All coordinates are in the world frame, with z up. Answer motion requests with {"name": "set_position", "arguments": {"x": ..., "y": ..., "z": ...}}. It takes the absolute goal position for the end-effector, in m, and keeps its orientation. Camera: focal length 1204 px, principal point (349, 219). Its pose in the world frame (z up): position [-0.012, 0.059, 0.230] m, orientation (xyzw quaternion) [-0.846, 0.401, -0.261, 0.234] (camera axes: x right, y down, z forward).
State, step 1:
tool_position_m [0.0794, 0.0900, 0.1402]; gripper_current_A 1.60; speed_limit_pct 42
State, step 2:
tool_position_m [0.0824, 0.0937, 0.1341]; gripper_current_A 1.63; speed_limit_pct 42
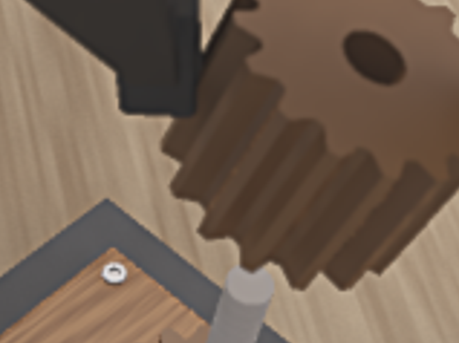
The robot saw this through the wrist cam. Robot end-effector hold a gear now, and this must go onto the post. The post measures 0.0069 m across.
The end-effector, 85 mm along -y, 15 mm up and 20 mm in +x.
{"name": "set_position", "arguments": {"x": 0.1024, "y": 0.0087, "z": 0.1491}}

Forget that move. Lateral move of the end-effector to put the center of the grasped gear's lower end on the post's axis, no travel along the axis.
{"name": "set_position", "arguments": {"x": 0.0823, "y": 0.0939, "z": 0.1341}}

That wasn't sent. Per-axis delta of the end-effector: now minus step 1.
[0.0030, 0.0037, -0.0061]

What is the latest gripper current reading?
1.63 A
